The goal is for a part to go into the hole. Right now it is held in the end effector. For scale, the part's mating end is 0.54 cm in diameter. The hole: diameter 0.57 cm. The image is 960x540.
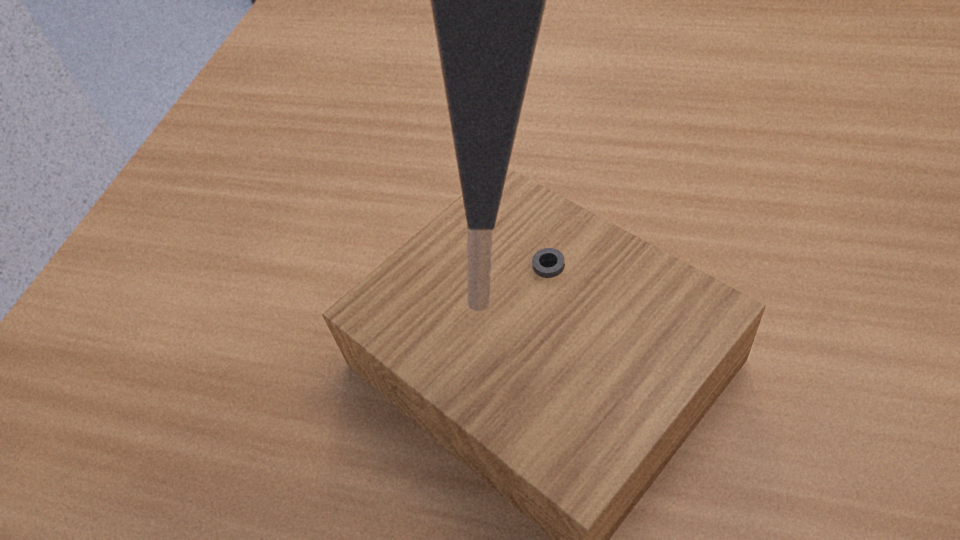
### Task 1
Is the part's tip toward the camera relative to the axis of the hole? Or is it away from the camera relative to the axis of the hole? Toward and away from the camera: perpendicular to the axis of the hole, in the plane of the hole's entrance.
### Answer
toward
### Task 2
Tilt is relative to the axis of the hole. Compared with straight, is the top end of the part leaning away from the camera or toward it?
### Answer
Toward
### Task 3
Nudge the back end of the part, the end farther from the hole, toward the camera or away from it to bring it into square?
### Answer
Away from it
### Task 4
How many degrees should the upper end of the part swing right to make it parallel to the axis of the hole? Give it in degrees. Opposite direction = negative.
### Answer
-7.4
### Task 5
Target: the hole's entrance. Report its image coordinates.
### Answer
(548, 260)
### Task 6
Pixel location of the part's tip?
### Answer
(478, 303)
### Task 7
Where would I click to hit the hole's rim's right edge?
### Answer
(557, 259)
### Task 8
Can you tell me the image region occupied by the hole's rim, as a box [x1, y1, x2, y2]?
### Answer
[538, 252, 557, 267]
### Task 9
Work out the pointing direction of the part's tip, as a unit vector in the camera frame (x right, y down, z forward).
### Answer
[-0.01, 0.60, 0.80]
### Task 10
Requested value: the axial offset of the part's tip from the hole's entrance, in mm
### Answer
25.1 mm
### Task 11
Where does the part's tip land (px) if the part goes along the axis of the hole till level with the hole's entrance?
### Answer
(489, 356)
